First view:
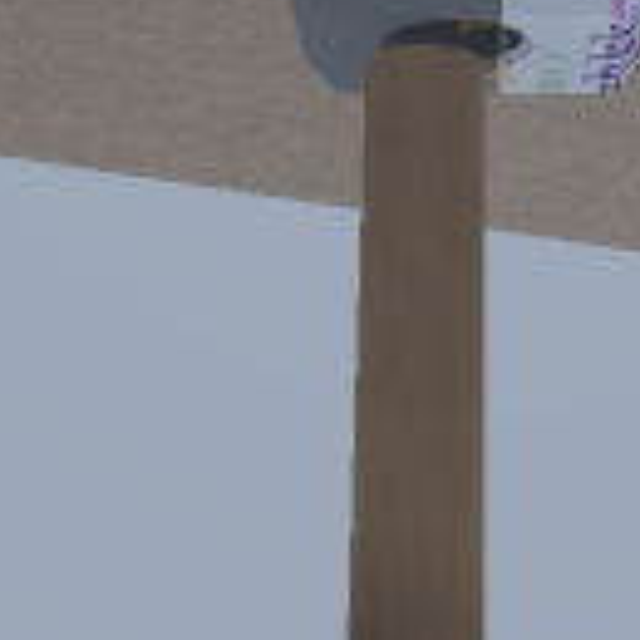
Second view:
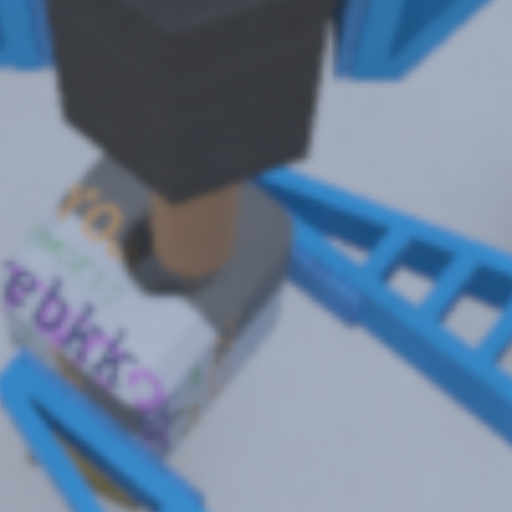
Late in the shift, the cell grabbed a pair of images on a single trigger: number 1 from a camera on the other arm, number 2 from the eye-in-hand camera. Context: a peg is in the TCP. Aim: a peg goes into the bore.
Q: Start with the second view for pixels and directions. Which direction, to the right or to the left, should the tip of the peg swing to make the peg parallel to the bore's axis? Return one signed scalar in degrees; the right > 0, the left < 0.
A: -0.5

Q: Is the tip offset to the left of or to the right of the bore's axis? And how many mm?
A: right, 2.5 mm

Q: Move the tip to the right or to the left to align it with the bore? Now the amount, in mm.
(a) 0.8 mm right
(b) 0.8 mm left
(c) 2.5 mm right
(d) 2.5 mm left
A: d
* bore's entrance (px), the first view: (456, 47)
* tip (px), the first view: (425, 64)
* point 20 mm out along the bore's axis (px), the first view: (453, 327)
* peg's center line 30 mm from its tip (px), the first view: (418, 514)
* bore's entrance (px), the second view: (169, 250)
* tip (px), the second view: (194, 236)
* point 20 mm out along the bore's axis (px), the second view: (169, 181)
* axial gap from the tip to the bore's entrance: 1.9 mm
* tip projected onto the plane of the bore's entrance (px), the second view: (193, 242)
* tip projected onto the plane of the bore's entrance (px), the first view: (425, 39)
